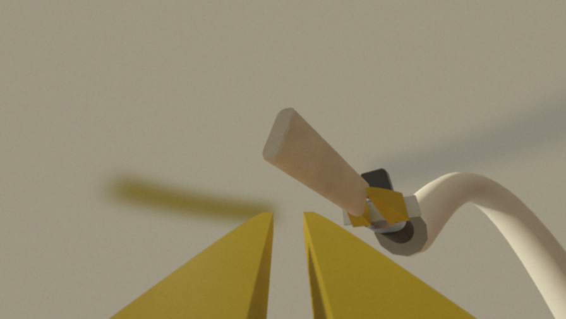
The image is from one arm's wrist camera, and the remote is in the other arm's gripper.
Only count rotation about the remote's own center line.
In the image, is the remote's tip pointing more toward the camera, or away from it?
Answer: Toward

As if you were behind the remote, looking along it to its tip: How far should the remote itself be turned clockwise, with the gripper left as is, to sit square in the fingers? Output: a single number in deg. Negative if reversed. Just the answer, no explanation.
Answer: 22.5
